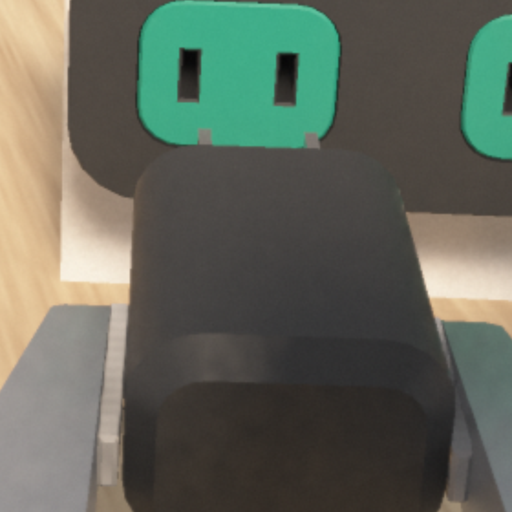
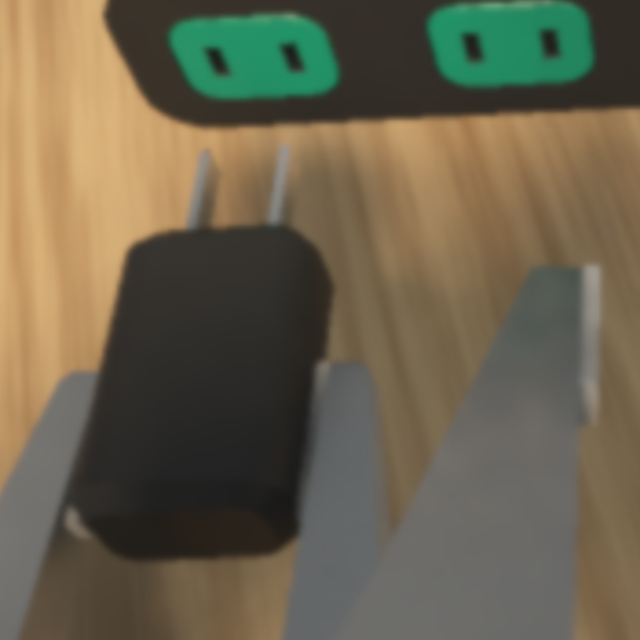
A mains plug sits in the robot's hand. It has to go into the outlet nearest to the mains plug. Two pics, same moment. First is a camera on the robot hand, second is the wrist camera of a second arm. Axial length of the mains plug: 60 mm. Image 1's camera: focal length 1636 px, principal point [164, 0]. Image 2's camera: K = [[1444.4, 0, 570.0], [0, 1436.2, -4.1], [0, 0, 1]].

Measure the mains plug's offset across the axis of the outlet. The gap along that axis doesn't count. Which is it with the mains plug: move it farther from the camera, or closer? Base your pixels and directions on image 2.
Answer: Move it closer to the camera, 0.7 mm.
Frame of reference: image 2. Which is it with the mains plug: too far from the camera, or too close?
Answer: Too far from the camera, 0.7 mm.
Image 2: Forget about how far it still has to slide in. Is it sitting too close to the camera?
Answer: No
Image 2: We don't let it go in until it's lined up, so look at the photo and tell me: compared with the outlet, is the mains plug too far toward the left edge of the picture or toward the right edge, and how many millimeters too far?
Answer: Toward the right edge, 2.4 mm
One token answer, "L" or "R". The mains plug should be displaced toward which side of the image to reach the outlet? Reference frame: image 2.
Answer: L
